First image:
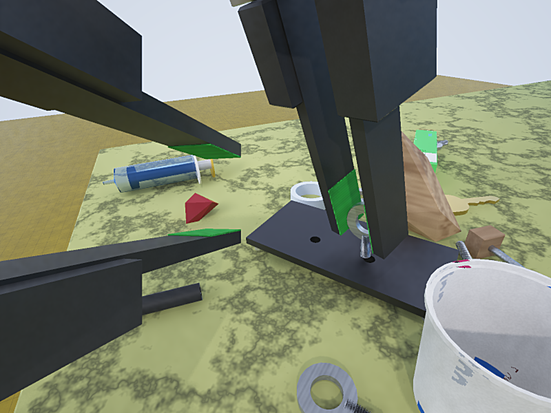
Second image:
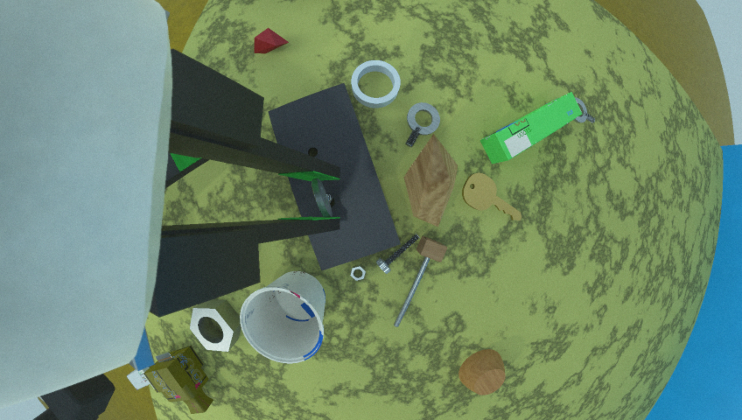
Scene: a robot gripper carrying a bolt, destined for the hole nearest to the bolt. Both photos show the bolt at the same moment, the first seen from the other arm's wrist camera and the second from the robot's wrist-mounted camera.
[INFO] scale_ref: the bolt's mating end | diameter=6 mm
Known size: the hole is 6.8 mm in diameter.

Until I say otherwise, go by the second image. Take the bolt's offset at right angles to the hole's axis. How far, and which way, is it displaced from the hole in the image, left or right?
1.1 mm left

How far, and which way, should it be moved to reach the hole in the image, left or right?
1.1 mm right

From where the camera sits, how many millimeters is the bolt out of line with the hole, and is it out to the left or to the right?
1.1 mm, to the left

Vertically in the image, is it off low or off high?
High

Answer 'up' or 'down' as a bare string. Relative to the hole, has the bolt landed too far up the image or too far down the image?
up

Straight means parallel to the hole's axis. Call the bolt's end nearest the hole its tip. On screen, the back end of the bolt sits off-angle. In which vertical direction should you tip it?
Down

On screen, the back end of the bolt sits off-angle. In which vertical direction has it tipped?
Up
